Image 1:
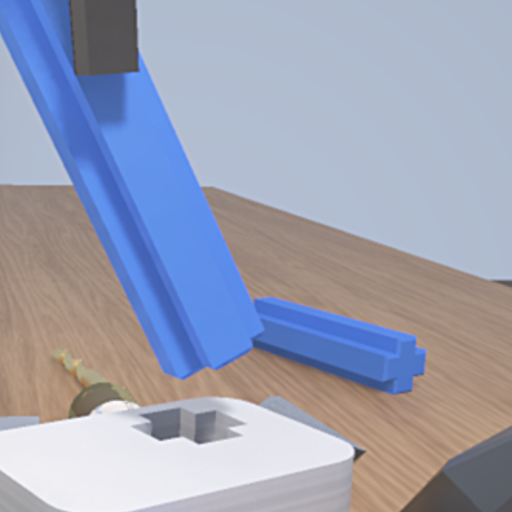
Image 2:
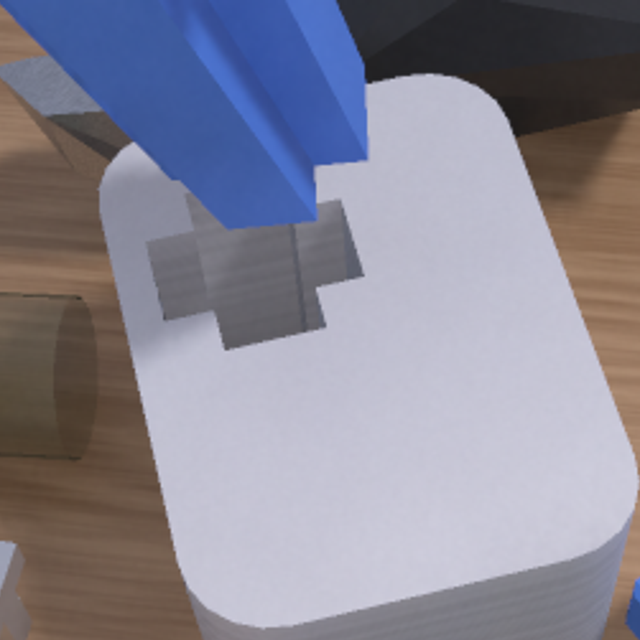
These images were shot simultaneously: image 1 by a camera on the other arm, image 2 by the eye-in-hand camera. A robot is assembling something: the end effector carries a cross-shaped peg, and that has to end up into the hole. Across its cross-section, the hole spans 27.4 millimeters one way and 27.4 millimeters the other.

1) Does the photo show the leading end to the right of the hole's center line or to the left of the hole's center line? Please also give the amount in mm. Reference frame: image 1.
right, 6.0 mm
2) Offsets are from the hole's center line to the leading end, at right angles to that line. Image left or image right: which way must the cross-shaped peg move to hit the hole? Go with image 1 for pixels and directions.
Image left
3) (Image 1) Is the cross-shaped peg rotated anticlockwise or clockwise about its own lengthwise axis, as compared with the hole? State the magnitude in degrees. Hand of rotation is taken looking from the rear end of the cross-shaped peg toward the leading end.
clockwise, 14°
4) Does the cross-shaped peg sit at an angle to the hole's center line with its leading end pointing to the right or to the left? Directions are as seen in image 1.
right
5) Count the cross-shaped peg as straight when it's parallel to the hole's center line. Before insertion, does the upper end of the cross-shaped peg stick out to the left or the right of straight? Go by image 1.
left
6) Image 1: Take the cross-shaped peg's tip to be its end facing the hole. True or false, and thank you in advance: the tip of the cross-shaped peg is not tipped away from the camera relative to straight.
False
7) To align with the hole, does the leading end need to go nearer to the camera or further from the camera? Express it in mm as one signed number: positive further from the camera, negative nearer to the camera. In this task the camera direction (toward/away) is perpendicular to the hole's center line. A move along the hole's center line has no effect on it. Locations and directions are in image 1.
1.6
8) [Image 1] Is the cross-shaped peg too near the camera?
Yes
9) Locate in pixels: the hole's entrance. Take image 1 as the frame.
(189, 424)
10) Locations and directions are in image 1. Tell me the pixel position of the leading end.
(215, 355)
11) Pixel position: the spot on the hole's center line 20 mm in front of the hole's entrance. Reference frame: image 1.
(191, 348)
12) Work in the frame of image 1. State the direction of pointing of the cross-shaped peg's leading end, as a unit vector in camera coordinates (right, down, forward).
[0.42, 0.88, 0.23]
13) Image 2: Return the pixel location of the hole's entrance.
(254, 258)
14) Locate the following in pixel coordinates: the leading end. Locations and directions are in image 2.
(269, 127)
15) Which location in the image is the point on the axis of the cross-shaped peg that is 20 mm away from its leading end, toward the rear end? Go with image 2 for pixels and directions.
(228, 67)
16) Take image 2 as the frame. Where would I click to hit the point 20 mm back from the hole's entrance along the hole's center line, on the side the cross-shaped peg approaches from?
(236, 151)
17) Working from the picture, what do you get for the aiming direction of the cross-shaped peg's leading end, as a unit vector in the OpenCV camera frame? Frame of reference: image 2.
[0.16, -0.04, 0.99]
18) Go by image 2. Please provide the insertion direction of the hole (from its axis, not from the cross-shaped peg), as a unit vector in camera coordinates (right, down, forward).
[0.04, 0.40, 0.92]
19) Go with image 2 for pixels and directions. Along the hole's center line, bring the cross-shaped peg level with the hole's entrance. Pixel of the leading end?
(283, 229)
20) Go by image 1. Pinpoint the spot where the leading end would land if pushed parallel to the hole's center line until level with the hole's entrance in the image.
(212, 427)
